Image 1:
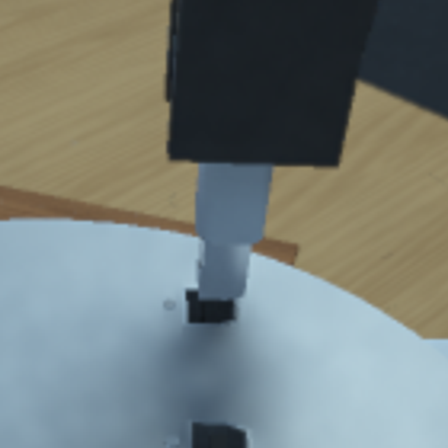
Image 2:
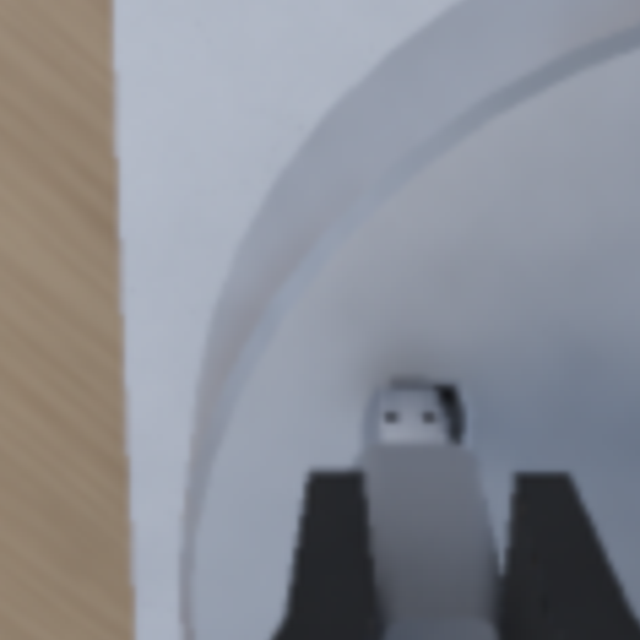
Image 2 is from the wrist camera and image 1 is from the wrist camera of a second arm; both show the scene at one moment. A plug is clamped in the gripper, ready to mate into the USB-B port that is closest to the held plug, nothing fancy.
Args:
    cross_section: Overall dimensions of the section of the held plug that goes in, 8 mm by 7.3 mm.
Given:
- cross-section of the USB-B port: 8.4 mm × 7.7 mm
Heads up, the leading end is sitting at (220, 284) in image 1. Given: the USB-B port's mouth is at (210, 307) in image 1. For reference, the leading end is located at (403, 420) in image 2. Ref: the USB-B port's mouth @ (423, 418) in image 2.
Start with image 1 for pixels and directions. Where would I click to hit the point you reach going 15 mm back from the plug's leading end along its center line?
(230, 207)
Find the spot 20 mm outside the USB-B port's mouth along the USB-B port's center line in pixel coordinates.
(221, 201)
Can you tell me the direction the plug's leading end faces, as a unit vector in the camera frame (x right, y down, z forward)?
[-0.04, 0.78, 0.63]
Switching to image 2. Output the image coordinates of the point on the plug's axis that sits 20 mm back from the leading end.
(420, 537)
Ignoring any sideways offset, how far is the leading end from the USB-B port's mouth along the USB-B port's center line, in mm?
2.8 mm
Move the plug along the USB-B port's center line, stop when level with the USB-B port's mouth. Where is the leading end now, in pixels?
(402, 405)
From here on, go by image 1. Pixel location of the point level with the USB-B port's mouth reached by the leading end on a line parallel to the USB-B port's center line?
(218, 298)
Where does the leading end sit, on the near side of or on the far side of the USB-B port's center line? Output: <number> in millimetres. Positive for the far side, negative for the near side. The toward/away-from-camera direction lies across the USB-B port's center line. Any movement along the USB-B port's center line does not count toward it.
+2.3
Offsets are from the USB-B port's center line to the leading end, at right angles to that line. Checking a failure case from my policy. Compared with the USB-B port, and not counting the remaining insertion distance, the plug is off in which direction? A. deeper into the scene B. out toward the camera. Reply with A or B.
A
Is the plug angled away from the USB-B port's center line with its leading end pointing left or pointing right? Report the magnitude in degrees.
1 degree left
